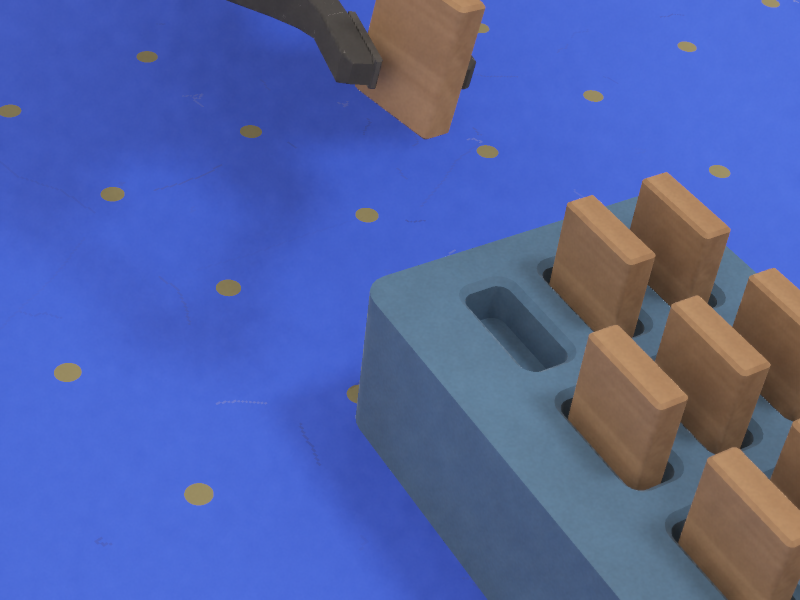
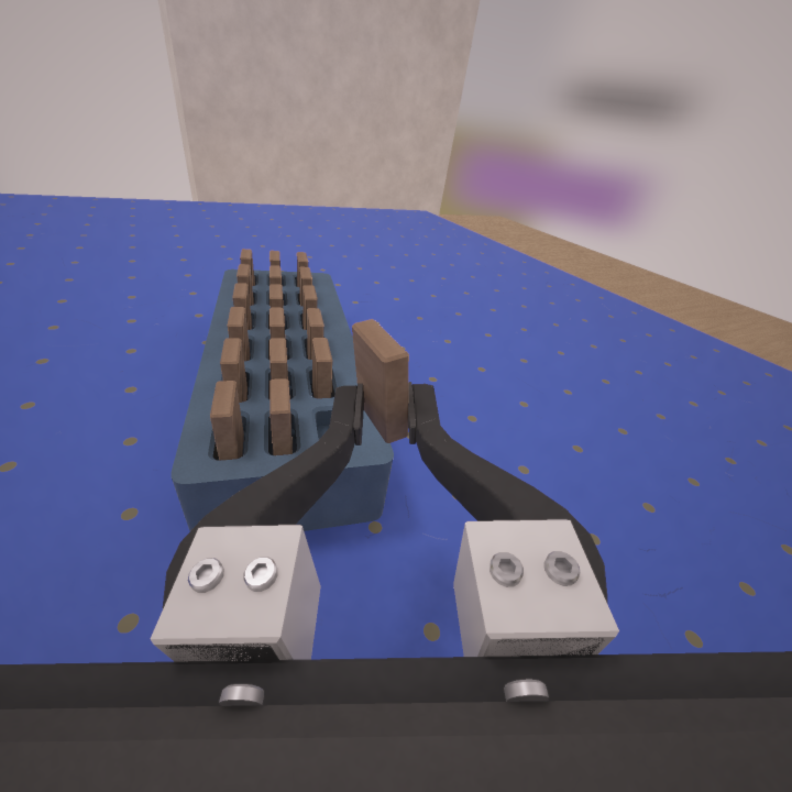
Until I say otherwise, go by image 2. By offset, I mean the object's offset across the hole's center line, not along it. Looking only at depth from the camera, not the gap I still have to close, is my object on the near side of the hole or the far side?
It's on the near side.
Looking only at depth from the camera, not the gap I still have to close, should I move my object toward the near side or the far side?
Toward the far side.
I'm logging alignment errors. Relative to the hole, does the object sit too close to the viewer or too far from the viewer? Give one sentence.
It sits too close to the viewer.
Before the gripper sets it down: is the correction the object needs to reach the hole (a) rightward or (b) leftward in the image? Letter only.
b
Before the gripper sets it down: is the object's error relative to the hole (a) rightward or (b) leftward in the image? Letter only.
a
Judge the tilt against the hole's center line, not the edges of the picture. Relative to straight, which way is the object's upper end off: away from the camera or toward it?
Its upper end is off toward the camera.
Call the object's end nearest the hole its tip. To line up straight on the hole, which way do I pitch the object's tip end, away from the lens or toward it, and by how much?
Toward the lens, 2°
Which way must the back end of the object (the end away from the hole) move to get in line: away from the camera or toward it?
Away from the camera
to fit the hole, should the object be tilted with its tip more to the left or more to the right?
left
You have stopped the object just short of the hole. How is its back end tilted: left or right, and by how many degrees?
Left, 9°
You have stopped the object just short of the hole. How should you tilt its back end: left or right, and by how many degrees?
Right, 9°
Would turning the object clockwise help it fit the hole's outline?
Yes.
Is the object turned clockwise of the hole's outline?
No.
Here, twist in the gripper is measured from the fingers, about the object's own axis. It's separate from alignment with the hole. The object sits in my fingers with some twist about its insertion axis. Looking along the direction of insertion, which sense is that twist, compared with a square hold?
Counterclockwise
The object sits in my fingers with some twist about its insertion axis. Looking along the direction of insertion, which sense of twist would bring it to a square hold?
Clockwise
